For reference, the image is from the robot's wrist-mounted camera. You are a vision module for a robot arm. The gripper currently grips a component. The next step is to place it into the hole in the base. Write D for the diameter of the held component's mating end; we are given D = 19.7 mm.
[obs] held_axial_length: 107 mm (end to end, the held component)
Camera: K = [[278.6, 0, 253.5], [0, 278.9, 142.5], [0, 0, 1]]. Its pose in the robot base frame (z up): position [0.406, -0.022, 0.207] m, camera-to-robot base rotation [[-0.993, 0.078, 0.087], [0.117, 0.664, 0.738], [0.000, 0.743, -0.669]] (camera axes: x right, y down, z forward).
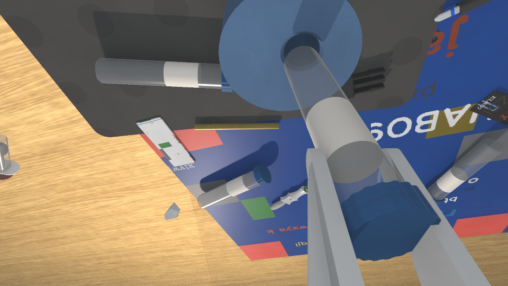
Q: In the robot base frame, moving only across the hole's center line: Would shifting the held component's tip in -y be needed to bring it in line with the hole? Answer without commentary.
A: Yes
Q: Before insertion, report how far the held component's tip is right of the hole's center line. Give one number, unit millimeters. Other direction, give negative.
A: -1.7
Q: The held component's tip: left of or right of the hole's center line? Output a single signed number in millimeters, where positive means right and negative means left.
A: -1.7
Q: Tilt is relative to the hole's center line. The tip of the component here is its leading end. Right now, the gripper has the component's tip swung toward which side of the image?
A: Left
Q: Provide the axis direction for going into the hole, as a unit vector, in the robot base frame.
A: [0.00, 0.00, -1.00]
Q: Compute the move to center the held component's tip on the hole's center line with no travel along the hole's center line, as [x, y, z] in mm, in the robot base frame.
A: [-1.3, -2.2, 0.0]
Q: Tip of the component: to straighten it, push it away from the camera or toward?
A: Toward
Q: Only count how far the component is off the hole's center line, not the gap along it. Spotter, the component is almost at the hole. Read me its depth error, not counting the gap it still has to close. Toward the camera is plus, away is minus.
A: -2.0 mm
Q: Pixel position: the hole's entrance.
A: (302, 52)
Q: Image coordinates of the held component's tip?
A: (301, 62)
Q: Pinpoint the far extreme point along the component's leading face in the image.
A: (304, 76)
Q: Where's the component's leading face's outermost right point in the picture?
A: (316, 57)
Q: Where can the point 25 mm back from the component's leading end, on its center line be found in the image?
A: (312, 84)
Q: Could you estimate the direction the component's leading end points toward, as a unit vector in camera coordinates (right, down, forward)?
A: [-0.09, -0.64, 0.76]
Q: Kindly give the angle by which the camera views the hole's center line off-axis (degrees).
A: 31
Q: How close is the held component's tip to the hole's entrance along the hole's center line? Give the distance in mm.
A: 6.6 mm
